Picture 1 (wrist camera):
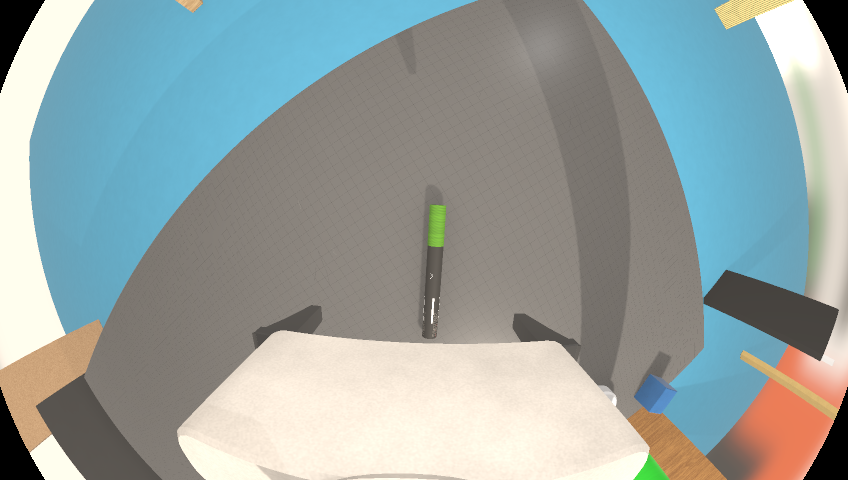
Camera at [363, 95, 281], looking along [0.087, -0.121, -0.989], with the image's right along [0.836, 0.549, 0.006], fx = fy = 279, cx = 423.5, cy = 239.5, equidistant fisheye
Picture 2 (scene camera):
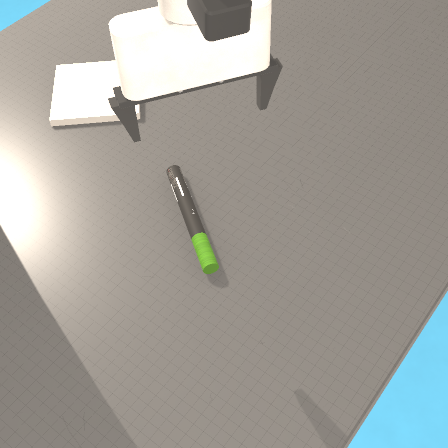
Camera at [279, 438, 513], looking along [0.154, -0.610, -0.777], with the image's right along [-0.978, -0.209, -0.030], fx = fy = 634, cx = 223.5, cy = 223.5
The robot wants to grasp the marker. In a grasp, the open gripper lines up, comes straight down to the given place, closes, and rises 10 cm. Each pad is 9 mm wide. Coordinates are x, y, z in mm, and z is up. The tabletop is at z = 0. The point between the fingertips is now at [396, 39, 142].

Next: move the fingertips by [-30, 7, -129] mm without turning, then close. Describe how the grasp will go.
A finger catches its edge, and pushes it aside.

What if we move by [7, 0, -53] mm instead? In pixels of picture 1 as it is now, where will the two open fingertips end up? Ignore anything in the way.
[353, 290] and [498, 295]

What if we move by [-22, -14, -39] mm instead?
[306, 289] and [459, 297]

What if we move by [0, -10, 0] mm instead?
[314, 325] and [502, 334]

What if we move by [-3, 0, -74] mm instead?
[349, 275] and [482, 280]

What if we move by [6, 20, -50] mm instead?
[364, 268] and [514, 273]

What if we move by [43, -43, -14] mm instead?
[357, 383] and [513, 385]

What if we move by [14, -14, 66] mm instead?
[289, 419] and [561, 424]

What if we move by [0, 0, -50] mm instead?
[344, 286] and [492, 292]
